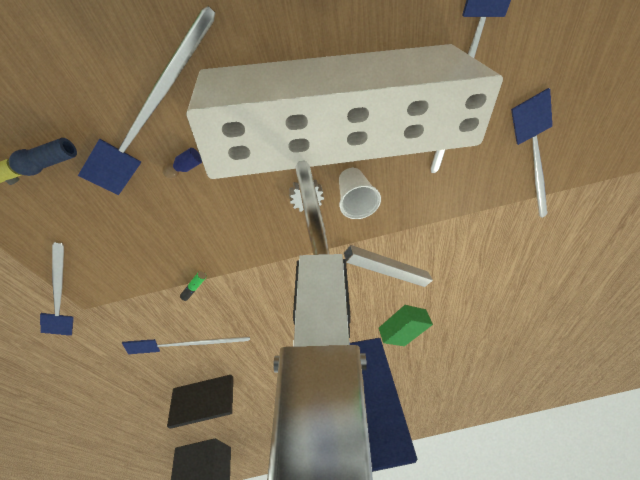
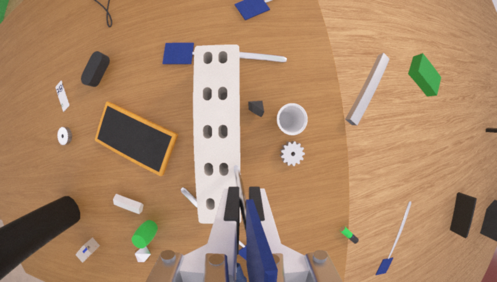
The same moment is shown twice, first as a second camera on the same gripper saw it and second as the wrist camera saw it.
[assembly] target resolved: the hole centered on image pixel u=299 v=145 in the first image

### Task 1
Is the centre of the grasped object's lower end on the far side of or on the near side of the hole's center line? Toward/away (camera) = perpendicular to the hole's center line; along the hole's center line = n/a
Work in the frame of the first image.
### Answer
Far side

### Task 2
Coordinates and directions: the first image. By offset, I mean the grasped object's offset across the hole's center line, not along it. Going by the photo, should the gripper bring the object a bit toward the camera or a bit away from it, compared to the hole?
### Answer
A bit toward the camera, 11.8 mm.

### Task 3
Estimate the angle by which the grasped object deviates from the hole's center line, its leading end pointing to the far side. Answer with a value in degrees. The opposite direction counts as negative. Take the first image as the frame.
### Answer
-2
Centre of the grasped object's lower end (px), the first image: (301, 162)
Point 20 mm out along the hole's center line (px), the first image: (303, 163)
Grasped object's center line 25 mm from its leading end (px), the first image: (307, 187)
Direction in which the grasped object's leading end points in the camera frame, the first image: [-0.16, -0.73, 0.67]
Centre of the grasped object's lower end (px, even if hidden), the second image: (236, 168)
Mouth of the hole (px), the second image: (223, 169)
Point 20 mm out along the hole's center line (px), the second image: (222, 174)
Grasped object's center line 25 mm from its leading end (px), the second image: (237, 174)
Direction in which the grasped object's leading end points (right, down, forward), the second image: [-0.08, -0.07, 0.99]
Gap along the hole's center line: 0.2 mm
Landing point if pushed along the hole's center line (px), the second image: (236, 168)
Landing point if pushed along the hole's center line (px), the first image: (301, 162)
